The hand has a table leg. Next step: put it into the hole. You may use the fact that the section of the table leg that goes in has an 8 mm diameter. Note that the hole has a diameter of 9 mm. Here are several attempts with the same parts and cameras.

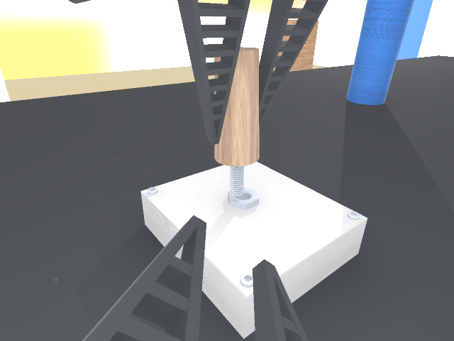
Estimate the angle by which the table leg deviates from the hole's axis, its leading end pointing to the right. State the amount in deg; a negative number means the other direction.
2
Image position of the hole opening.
[243, 195]
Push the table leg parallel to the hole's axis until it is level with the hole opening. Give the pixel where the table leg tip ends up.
[236, 197]

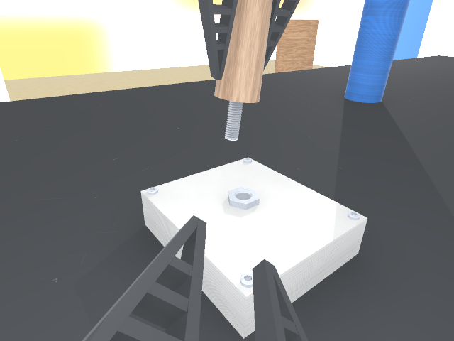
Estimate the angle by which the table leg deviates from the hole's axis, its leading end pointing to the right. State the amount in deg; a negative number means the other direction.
-6
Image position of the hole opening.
[243, 195]
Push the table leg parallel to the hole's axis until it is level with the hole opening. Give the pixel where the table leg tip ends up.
[230, 188]

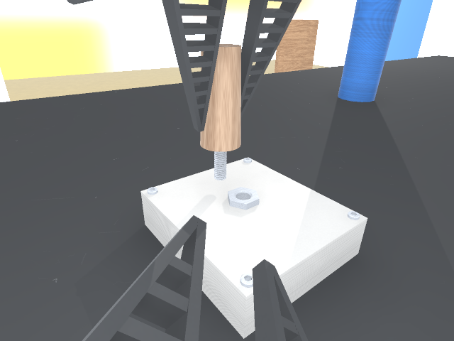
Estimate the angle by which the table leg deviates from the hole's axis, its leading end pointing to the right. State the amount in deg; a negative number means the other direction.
0
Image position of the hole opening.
[243, 195]
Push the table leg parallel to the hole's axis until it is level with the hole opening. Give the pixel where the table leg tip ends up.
[220, 181]

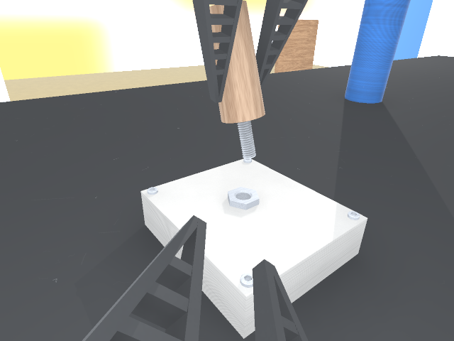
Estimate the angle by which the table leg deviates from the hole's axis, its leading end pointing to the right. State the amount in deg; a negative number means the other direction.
12
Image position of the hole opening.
[243, 195]
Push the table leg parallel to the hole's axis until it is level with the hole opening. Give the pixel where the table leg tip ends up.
[247, 190]

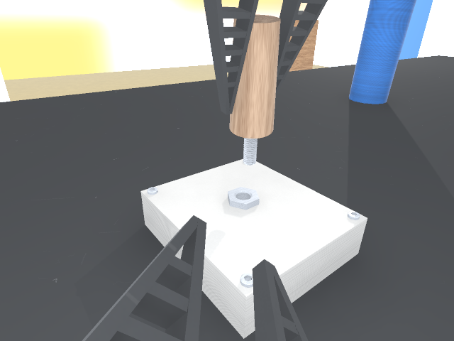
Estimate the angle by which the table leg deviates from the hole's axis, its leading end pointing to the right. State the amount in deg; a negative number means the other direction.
0
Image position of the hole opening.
[243, 195]
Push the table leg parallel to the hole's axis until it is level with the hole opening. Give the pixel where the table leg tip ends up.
[248, 186]

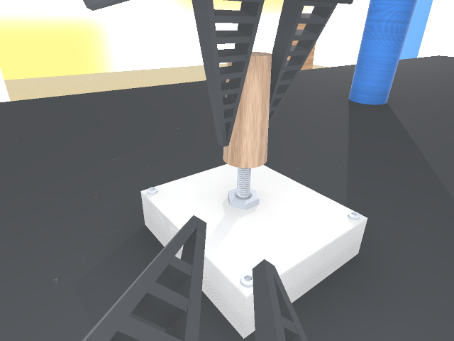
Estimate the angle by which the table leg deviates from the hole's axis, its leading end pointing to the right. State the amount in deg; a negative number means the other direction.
0
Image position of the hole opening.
[243, 195]
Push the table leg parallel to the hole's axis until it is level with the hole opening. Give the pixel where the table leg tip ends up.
[243, 195]
